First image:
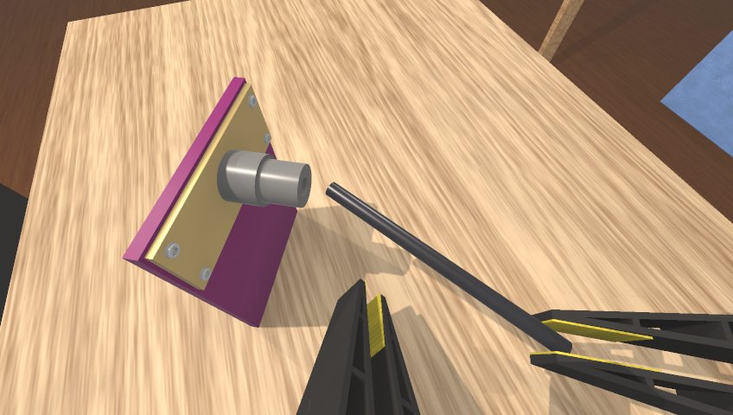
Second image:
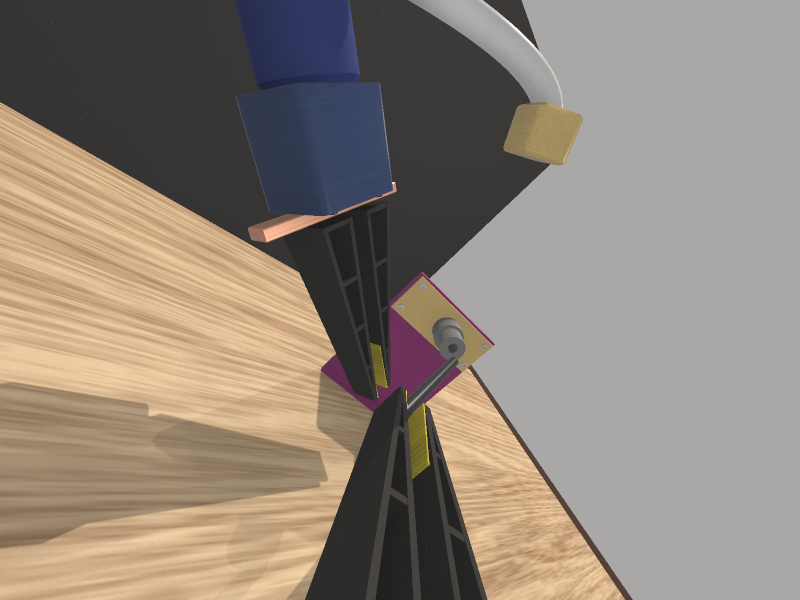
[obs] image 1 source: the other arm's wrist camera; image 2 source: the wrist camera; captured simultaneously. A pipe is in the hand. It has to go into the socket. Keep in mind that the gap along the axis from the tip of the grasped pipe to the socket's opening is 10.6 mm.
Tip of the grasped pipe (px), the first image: (330, 188)
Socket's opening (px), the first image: (304, 186)
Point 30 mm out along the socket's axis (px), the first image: (371, 195)
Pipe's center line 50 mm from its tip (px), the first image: (422, 251)
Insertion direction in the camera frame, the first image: [-0.99, -0.14, 0.09]
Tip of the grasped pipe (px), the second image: (453, 361)
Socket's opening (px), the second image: (452, 348)
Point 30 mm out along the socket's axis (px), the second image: (459, 369)
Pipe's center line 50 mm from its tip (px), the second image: (435, 379)
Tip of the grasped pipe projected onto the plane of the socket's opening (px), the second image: (451, 354)
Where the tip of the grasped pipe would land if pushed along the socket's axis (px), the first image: (308, 185)
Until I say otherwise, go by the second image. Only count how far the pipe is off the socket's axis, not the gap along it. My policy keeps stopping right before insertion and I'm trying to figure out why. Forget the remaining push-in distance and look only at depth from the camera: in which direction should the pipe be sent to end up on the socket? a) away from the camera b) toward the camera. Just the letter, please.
b
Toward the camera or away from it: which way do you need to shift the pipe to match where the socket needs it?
Toward
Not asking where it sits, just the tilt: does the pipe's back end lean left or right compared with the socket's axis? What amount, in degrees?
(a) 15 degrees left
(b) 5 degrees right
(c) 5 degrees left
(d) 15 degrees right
a
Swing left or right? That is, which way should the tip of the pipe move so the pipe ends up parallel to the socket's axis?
Left
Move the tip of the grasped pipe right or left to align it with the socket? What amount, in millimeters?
Right, 2.1 mm
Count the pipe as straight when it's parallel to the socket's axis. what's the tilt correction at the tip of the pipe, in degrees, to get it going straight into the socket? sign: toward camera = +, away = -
+22°
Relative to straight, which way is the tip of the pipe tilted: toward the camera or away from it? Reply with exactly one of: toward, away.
away
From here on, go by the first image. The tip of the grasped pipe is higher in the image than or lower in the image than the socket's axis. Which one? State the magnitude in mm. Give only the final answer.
Higher, 0.5 mm
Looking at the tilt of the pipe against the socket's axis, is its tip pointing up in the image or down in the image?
Up
